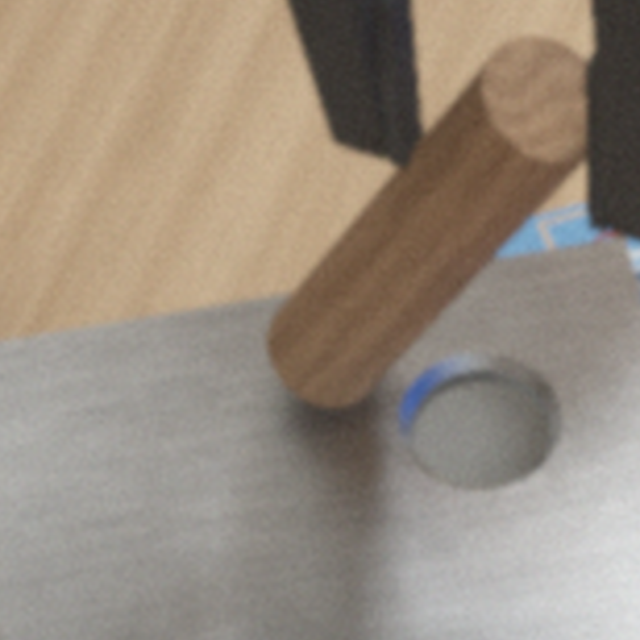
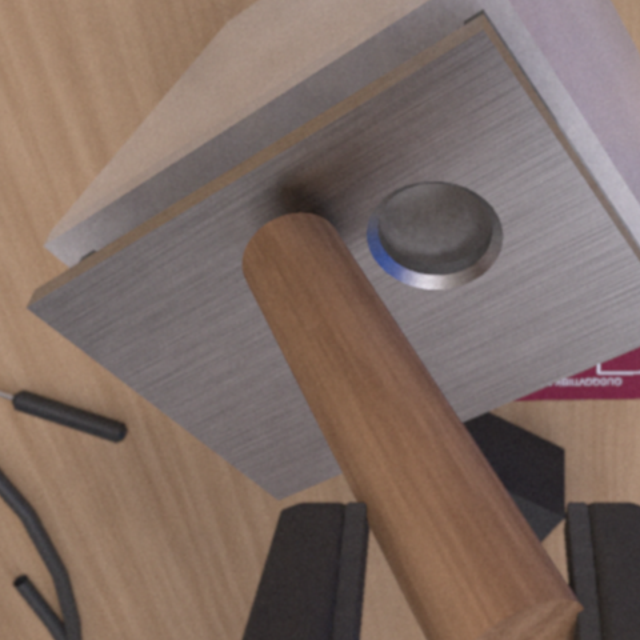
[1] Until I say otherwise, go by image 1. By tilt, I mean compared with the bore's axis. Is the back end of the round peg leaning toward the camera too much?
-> Yes
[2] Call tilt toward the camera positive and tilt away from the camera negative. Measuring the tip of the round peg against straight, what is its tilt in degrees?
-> -12°
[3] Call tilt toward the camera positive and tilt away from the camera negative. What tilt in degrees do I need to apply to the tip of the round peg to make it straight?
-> +12°
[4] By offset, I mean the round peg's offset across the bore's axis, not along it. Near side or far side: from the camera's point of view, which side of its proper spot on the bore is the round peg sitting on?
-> Far side
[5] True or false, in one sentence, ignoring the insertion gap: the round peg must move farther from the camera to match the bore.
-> False, it must not move farther from the camera.
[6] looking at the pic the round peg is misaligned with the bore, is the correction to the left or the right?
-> to the right
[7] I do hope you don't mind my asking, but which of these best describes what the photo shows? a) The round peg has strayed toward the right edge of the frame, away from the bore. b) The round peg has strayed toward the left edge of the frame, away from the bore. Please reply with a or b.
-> b
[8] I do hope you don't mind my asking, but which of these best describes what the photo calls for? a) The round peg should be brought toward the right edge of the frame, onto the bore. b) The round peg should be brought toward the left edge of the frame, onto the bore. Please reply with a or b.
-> a
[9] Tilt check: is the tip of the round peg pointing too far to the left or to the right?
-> left
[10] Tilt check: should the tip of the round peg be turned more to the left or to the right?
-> right
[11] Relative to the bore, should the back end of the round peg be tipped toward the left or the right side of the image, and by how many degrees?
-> Toward the left side, 24 degrees
